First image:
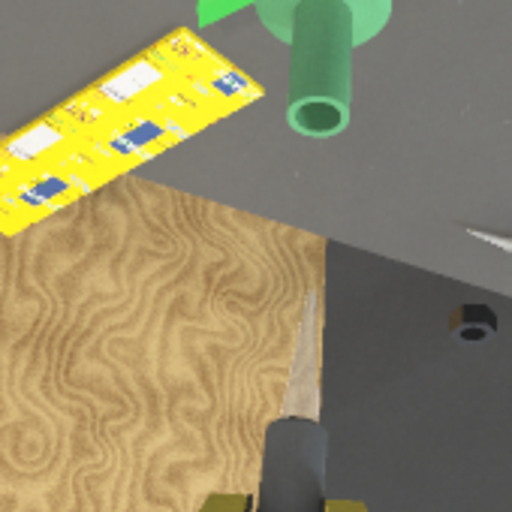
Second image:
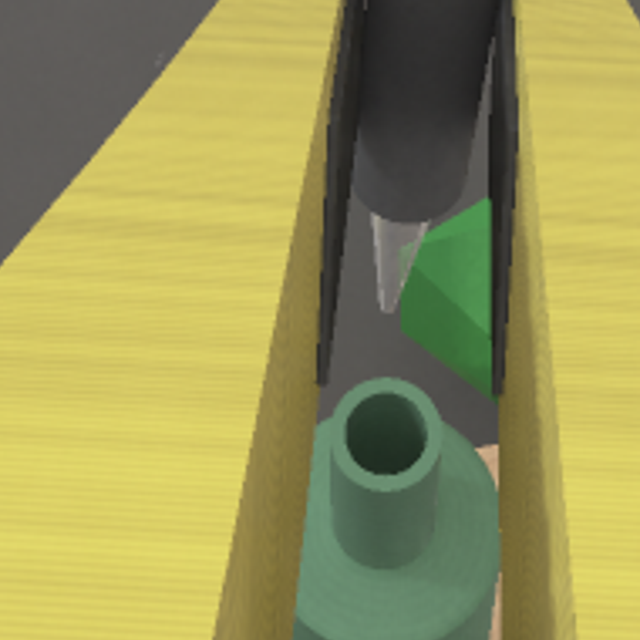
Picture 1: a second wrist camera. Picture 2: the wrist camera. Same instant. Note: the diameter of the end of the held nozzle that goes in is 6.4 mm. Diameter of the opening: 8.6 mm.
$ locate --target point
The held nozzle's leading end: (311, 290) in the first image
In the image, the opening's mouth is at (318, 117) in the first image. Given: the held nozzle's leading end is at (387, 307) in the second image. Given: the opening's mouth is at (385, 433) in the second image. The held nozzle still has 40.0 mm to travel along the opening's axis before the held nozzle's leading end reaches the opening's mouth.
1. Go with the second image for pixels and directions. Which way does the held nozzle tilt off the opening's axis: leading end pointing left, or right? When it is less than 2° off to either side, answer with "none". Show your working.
Leading end at (387, 307)
30 mm back along its center line: (411, 143)
If it were straight, that would be at (391, 161)
The difference has a component of 19.5 px right
At about 12.29 px/mm, that's 19.5 / 12.29 = 1.6 mm
Its rear end leans asin(1.6 / 30) = 3° that way, so its leading end points left
Answer: left
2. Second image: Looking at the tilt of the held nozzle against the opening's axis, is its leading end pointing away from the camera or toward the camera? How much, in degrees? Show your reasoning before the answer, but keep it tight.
If it were straight, the held nozzle would be seen about 22° from end-on
It's seen about 25° from end-on
Its rear end leans 25 - 22 = 3° away from the camera, so its leading end points toward the camera
Answer: toward, 3°
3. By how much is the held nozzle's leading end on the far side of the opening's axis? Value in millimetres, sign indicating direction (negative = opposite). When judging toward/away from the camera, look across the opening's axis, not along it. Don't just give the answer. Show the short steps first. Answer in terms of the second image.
The second image: leading end at (387, 307), opening at (385, 433)
The first image: leading end at (311, 290), opening at (318, 117)
Let g be the gap along the axis, d the offset away from the second image's camera, and s the offset to the right in the second image
s ≈ -0.2 mm
In the second image it looks 10.7 mm out along the axis: 0.33 g + 0.94 d = 10.7
In the first image it looks 28.9 mm out along the axis: 0.77 g + 0.64 d + 0.01 s = 28.9
Solving: g = 39.6 mm, d = -2.5 mm
Answer: -2.5
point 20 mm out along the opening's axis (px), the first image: (314, 203)
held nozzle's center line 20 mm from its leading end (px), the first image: (300, 398)
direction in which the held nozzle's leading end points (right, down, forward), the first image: [0.11, -0.87, 0.47]
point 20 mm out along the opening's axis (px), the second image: (388, 361)
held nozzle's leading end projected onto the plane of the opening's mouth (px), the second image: (383, 460)
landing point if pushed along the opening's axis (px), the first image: (319, 107)
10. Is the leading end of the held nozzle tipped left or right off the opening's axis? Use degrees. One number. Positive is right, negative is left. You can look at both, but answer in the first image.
3
